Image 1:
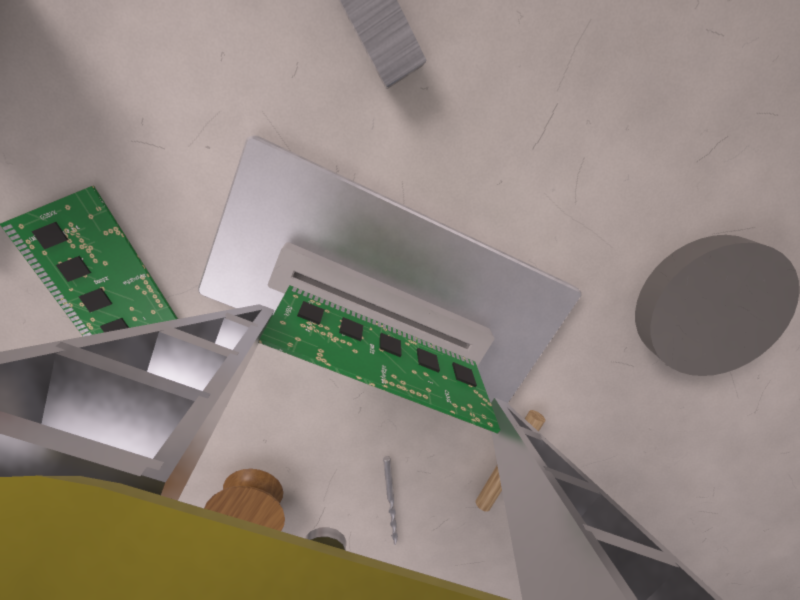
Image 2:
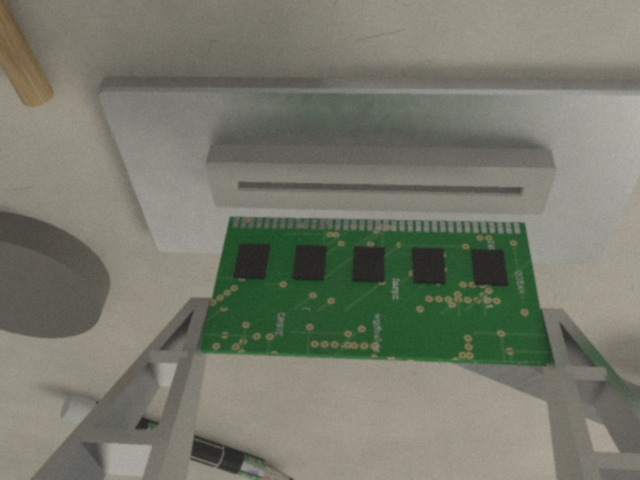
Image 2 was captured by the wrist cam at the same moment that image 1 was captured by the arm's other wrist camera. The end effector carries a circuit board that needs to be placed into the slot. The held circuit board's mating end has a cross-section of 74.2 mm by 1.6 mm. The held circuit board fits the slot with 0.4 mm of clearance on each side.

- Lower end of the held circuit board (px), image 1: (385, 326)
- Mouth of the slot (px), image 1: (385, 312)
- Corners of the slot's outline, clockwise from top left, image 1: (296, 272), (468, 344), (465, 349), (294, 278)
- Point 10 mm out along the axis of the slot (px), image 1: (385, 324)
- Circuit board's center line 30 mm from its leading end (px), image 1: (386, 370)
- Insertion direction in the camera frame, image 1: [-0.04, -0.39, 0.92]
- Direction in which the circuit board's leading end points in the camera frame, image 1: [-0.03, -0.39, 0.92]
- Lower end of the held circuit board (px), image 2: (374, 220)
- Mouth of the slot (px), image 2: (376, 188)
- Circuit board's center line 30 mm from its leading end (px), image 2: (372, 320)
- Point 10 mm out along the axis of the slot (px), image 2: (375, 216)
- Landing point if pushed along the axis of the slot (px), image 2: (375, 188)
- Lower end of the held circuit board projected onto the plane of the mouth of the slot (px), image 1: (385, 313)

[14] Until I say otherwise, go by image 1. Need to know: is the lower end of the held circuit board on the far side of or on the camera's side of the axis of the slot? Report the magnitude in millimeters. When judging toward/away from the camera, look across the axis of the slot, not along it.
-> Far side, 0.2 mm

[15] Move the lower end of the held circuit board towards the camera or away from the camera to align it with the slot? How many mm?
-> Towards, 0.2 mm

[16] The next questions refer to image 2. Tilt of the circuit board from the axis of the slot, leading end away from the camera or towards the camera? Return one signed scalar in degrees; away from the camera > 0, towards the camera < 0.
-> 0.1
